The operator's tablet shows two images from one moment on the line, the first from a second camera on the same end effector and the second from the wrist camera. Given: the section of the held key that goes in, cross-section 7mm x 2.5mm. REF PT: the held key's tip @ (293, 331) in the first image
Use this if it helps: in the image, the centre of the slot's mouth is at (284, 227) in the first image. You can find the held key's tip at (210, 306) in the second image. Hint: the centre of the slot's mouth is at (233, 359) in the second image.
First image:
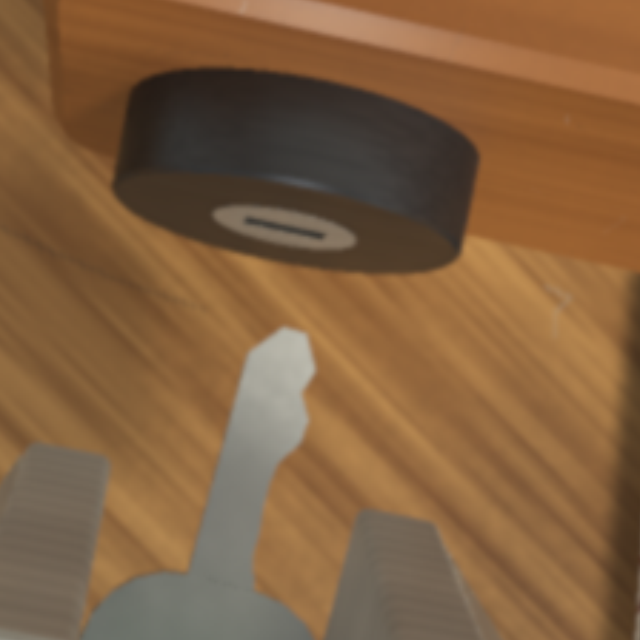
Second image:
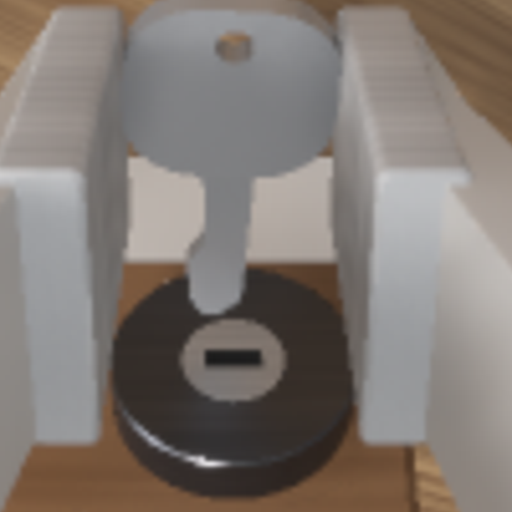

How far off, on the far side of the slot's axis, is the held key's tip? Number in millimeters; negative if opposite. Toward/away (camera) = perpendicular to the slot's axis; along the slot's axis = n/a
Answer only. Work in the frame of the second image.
2.0
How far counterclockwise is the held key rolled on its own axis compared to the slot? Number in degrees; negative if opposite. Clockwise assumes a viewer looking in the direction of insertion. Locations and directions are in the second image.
0.0
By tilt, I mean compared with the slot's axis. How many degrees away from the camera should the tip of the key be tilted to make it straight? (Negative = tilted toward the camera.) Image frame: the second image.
3.3°
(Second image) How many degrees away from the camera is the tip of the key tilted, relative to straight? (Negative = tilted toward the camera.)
-3.3°
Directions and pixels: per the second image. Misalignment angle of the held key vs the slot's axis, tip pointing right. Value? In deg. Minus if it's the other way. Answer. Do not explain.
-4.0
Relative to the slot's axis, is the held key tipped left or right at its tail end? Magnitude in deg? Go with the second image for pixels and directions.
Right, 4.0 degrees
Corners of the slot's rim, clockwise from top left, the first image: (246, 216), (326, 233), (322, 239), (242, 222)
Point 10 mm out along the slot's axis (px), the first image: (262, 337)
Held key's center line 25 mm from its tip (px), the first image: (220, 596)
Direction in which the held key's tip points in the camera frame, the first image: [0.26, -0.96, -0.05]
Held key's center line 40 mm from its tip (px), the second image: (233, 50)
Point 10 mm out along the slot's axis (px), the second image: (233, 312)
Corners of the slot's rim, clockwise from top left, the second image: (204, 350), (262, 350), (262, 368), (204, 368)
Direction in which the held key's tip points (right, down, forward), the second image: [-0.07, 0.78, 0.63]
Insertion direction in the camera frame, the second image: [0.00, 0.74, 0.67]
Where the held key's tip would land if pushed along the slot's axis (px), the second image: (211, 347)
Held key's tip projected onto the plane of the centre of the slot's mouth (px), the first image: (311, 238)
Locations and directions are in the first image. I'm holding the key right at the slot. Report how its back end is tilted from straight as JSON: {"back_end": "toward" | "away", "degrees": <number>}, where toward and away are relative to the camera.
{"back_end": "away", "degrees": 3.0}
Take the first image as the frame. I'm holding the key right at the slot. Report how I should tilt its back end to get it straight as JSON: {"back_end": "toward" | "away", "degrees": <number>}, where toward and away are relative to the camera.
{"back_end": "toward", "degrees": 3.0}
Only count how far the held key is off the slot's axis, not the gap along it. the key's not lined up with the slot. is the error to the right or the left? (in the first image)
to the right
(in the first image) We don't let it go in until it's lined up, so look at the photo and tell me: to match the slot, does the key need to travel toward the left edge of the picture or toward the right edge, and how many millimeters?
Toward the left edge, 2.6 mm
